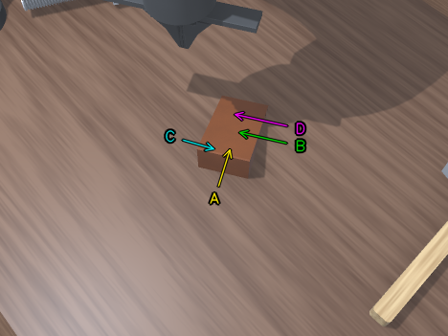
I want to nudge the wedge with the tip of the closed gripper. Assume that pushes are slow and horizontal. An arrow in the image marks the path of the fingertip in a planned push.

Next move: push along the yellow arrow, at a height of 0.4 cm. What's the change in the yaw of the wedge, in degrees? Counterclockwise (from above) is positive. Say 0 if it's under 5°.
0

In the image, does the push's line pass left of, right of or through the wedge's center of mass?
Through it

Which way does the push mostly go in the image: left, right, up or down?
up

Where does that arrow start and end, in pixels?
From [218, 186] to [229, 149]
